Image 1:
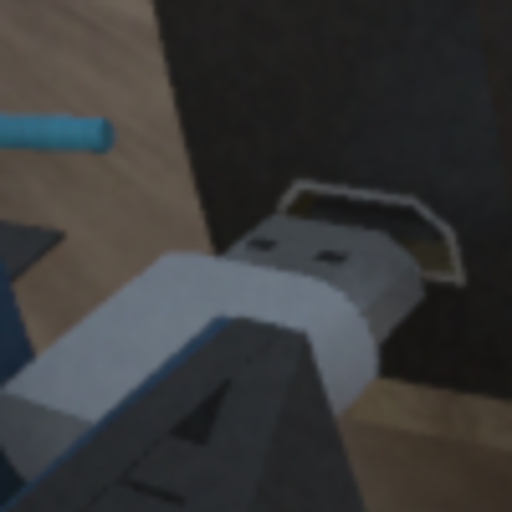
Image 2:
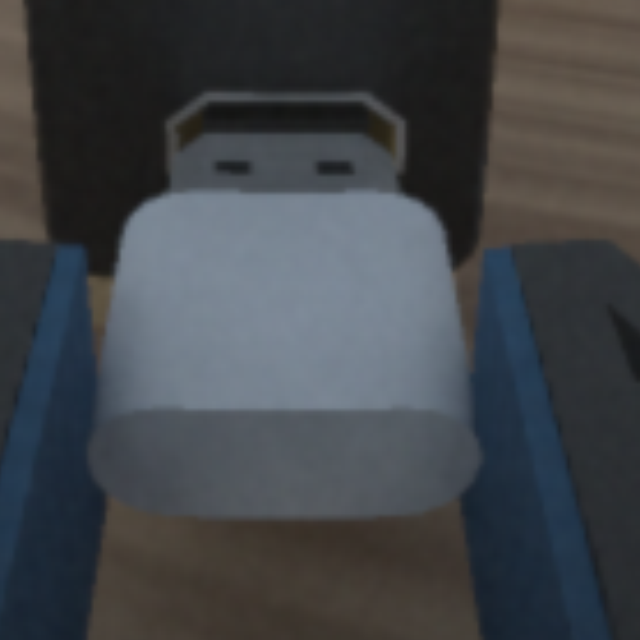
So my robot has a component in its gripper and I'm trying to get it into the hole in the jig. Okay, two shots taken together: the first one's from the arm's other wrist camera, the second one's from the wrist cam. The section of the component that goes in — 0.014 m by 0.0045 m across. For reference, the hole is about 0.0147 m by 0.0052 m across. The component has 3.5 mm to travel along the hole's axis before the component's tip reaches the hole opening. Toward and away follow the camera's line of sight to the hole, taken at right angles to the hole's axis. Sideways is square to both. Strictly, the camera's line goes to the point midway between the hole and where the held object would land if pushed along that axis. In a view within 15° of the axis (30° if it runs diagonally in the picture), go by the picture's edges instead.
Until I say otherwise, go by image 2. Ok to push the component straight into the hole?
Yes. It's lined up and straight, so slide it straight in.
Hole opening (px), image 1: [364, 229]
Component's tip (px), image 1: [336, 251]
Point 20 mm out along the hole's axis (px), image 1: [201, 378]
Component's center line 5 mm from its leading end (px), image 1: [298, 286]
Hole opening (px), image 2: [286, 134]
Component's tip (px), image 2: [283, 160]
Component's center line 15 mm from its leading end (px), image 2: [283, 307]
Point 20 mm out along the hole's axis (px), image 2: [286, 327]
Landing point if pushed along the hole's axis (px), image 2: [283, 132]
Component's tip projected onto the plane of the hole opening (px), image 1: [362, 228]
